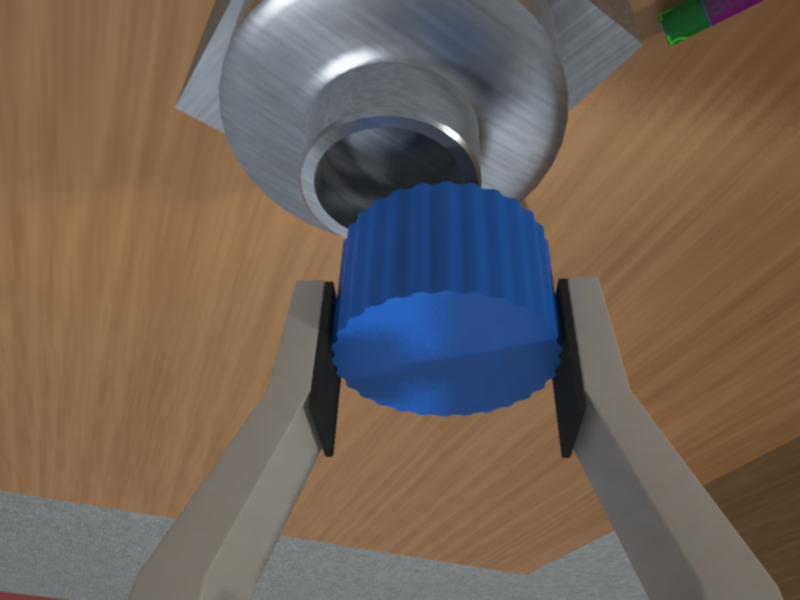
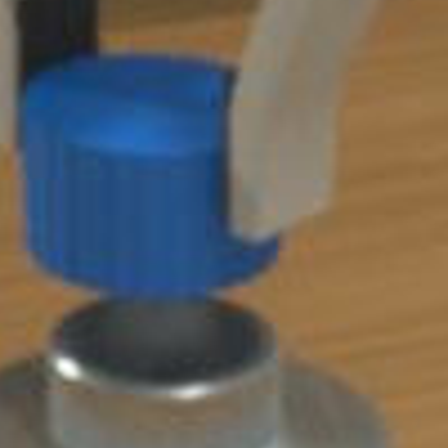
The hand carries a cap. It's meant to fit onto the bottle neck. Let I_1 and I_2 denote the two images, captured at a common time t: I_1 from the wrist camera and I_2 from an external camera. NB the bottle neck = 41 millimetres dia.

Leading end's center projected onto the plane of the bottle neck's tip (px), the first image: [444, 222]
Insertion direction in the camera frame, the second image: [-0.10, 0.86, 0.50]
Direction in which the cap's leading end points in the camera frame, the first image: [0.03, -0.79, 0.61]
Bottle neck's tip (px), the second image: [164, 338]
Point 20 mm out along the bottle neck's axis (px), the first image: [385, 256]
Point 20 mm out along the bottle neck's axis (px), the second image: [165, 237]
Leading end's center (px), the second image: [153, 243]
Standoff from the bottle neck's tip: 11 mm
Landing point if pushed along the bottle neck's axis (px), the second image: [153, 297]
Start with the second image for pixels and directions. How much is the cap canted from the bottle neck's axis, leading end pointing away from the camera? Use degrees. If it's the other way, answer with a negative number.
0
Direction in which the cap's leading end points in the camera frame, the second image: [-0.10, 0.86, 0.50]
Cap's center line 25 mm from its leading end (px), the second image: [153, 115]
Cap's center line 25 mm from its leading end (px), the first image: [445, 351]
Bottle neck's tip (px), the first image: [389, 188]
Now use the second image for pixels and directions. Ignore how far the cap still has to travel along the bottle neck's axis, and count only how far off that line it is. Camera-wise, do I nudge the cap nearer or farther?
nearer
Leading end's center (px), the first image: [444, 257]
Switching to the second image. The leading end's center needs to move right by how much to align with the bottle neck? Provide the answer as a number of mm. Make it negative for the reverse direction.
2
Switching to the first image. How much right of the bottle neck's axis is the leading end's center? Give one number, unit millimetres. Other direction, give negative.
13
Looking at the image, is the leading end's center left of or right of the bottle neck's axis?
Right
